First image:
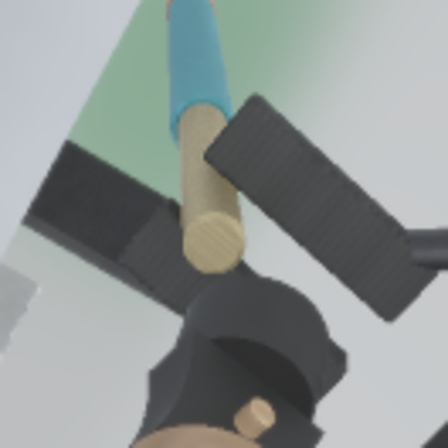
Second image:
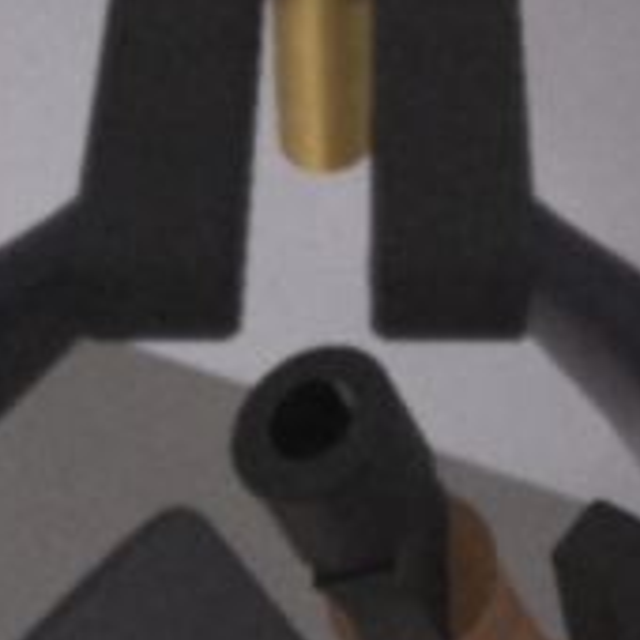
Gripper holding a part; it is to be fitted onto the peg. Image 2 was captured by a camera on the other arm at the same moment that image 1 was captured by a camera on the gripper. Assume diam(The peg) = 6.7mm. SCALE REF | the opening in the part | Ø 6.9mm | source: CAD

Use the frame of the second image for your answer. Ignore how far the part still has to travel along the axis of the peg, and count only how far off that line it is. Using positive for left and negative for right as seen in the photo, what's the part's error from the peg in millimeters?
+2 mm
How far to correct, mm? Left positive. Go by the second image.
-2 mm
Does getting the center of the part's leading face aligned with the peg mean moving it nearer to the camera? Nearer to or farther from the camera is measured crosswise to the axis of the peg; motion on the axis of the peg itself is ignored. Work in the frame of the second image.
no
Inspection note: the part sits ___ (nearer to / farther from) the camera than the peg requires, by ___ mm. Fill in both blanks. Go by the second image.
Nearer to, 2 mm
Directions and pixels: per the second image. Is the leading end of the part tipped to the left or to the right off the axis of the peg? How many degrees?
left, 20°
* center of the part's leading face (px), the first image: [256, 337]
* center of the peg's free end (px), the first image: [214, 245]
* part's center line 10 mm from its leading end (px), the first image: [236, 405]
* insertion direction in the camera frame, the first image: [-0.01, -0.50, 0.87]
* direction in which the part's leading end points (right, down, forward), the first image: [0.22, -0.70, 0.68]
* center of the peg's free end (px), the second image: [326, 143]
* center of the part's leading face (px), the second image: [310, 418]
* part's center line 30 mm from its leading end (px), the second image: [441, 623]
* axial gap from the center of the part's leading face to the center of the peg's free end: 27 mm
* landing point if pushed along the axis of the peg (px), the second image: [299, 170]
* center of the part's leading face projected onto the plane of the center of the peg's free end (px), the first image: [242, 247]
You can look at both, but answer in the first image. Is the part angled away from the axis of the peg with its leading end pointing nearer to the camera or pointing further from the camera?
nearer
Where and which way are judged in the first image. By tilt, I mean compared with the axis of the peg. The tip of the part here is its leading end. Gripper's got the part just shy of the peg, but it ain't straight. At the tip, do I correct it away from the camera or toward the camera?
Away
